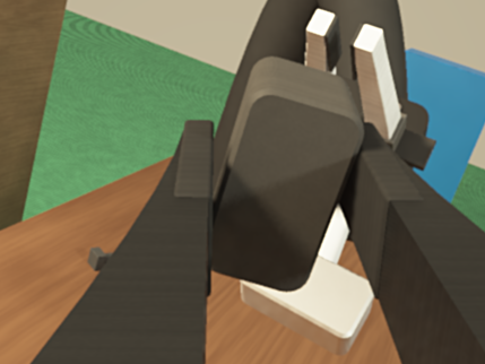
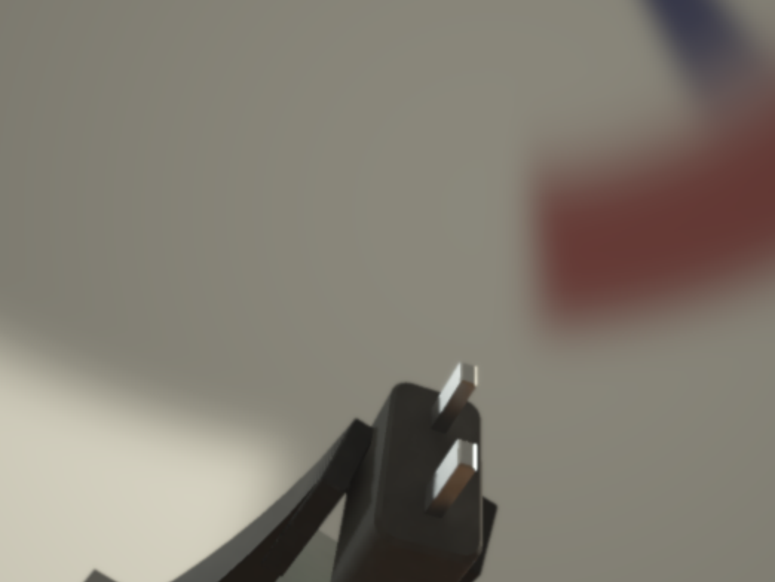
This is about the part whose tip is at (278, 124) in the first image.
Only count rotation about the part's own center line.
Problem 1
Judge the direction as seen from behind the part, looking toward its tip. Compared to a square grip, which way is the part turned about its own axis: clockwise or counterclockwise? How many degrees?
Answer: clockwise, 15°
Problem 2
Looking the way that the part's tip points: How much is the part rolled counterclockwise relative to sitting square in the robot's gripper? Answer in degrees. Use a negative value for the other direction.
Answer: -15
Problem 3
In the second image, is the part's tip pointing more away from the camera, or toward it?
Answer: toward
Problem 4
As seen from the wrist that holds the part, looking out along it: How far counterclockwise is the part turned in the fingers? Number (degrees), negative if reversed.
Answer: -15
